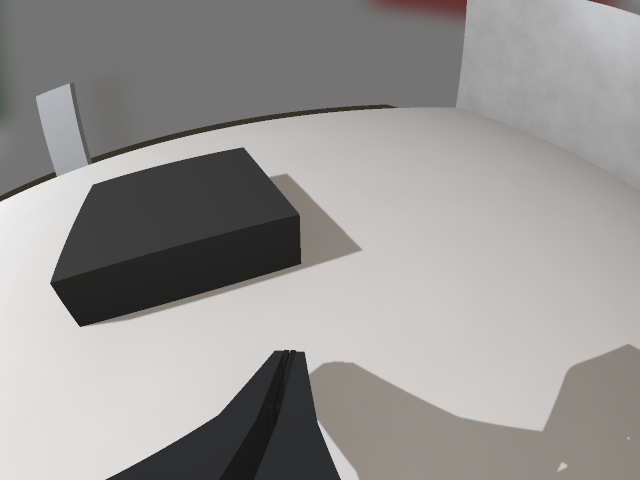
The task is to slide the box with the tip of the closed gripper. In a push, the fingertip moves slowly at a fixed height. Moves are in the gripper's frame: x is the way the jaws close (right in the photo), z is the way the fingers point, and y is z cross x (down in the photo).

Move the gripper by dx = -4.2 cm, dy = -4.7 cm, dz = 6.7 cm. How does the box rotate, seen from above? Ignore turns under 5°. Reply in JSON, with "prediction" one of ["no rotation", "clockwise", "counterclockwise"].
{"prediction": "counterclockwise"}

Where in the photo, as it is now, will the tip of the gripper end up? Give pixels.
(229, 232)

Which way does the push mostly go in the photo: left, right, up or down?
up

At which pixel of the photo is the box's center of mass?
(171, 216)

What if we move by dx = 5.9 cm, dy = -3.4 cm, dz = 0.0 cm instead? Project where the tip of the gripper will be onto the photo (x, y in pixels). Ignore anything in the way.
(458, 274)

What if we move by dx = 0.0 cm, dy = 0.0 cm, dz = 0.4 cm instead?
(291, 361)
